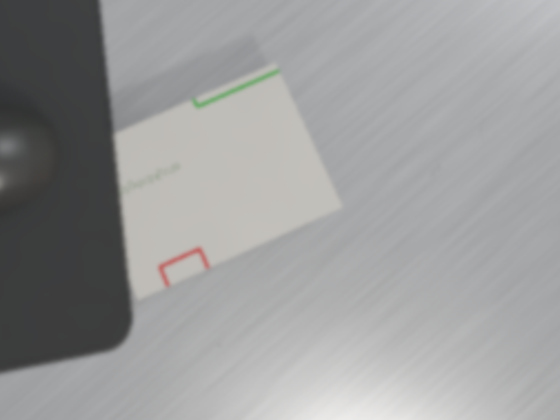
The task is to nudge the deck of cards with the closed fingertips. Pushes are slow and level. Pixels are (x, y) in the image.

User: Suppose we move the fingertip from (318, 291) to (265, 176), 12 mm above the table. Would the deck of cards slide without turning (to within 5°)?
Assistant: No

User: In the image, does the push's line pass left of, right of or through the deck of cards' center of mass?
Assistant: Right of it

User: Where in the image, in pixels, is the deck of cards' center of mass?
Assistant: (206, 178)

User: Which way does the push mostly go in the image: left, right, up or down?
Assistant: up
